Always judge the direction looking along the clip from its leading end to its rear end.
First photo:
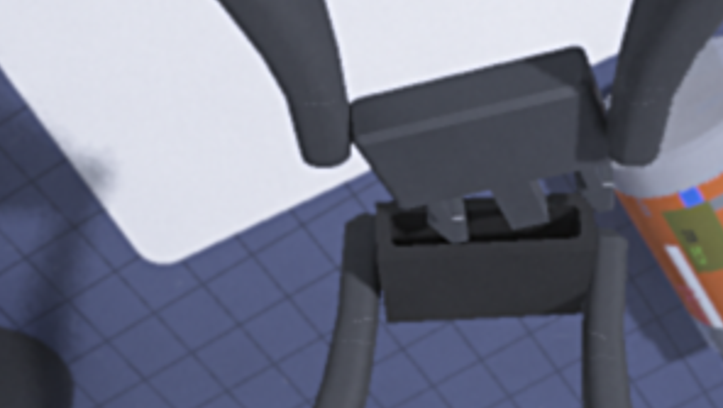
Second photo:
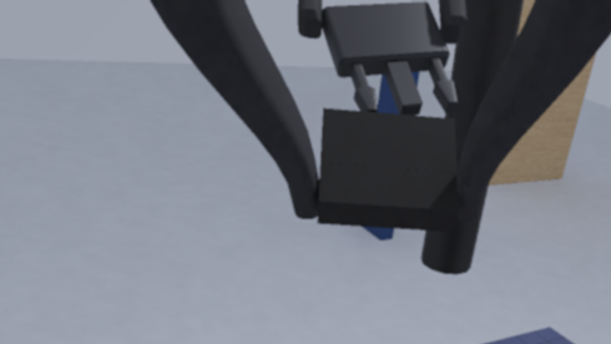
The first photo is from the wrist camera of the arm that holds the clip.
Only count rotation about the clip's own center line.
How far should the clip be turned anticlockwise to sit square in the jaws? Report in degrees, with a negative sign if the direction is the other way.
+6
